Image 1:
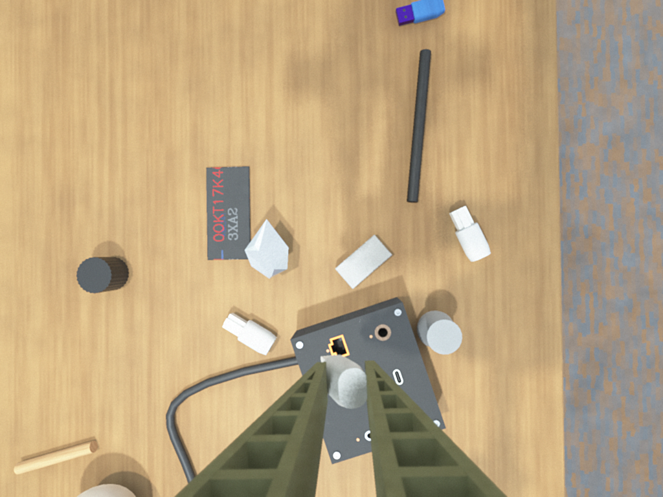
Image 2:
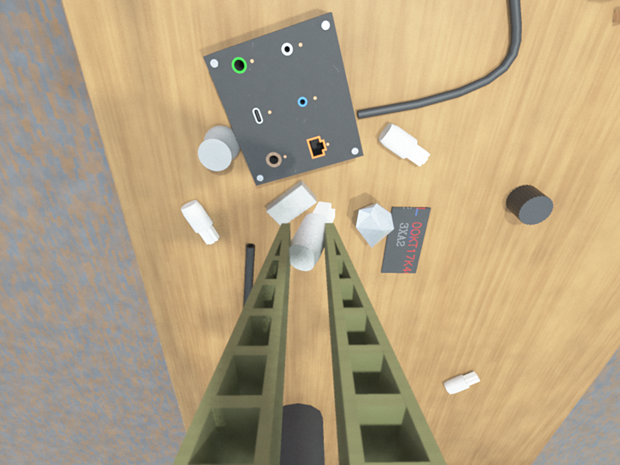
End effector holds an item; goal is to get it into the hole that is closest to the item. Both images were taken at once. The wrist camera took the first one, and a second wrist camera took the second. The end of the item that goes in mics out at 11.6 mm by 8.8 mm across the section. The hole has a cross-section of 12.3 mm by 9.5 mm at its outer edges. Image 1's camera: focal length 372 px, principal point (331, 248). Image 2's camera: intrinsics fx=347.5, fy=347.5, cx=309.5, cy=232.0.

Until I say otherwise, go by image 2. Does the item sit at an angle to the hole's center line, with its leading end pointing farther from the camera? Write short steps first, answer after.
Leading end at (325, 211)
30 mm back along its center line: (308, 244)
If it were straight, that would be at (327, 242)
The difference has a component of 2.9 px farther from the camera
At about 1.77 px/mm, that's 2.9 / 1.77 = 1.6 mm
Its rear end leans asin(1.6 / 30) = 3° that way, so its leading end points closer to the camera
=> no
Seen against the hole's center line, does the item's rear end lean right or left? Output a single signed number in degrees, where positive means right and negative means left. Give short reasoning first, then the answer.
Leading end at (325, 211)
30 mm back along its center line: (308, 244)
If it were straight, that would be at (327, 242)
The difference has a component of 20.0 px left
At about 2.13 px/mm, that's 20.0 / 2.13 = 9.4 mm
Its rear end leans asin(9.4 / 30) = 18° that way, so its leading end points right
=> -18
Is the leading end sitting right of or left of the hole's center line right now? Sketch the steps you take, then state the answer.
Leading end at (325, 211), hole at (315, 147)
Gap along the axis ≈ 78.0 mm
Pushed straight in, it lands at (320, 160)
Its miss has a component of 3.5 px right
Scale that way ≈ 1.38 px/mm
Offset = 3.5 / 1.38 = 2.5 mm
=> right
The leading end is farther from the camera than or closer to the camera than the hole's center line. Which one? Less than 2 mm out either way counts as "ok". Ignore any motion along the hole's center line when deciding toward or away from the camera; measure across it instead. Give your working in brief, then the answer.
Image 2: leading end at (325, 211), hole at (315, 147)
Image 1: leading end at (327, 367), hole at (339, 346)
Let g be the gap along the axis, d the offset away from image 2's camera, and s the offset to the right in image 2
s ≈ 2.5 mm
In image 2 it looks 33.7 mm out along the axis: 0.31 g + 0.95 d - 0.02 s = 33.7
In image 1 it looks 10.5 mm out along the axis: 0.25 g - 0.94 d + 0.22 s = 10.5
Solving: g = 77.9 mm, d = 10.1 mm
=> farther
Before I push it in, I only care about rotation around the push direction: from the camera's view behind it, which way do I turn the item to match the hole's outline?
Counterclockwise
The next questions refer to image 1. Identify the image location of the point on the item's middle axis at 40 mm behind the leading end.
(353, 388)
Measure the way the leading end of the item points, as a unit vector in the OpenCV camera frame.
[-0.26, 0.11, 0.96]
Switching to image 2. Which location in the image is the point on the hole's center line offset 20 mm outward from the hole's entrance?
(316, 157)
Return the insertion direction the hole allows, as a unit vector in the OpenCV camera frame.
[-0.01, -0.53, 0.85]
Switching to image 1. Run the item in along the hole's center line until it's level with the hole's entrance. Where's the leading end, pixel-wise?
(334, 333)
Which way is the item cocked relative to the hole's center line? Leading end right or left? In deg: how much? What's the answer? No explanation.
left, 18 degrees
